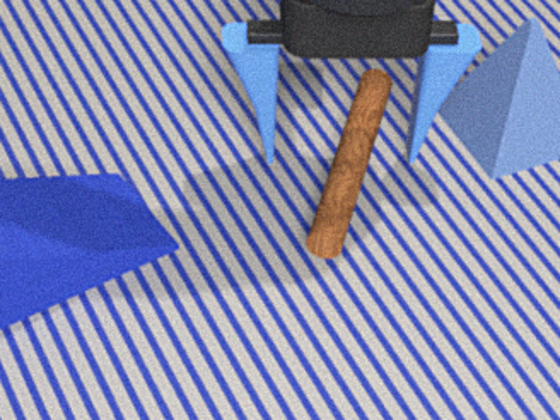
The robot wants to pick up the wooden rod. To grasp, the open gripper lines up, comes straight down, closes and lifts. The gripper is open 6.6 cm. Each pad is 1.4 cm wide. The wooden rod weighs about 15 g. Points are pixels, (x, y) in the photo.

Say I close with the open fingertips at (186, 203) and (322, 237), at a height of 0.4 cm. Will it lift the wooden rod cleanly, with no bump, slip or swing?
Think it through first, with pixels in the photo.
Way in: a finger hits the wooden rod at (331, 212).
Answer: No
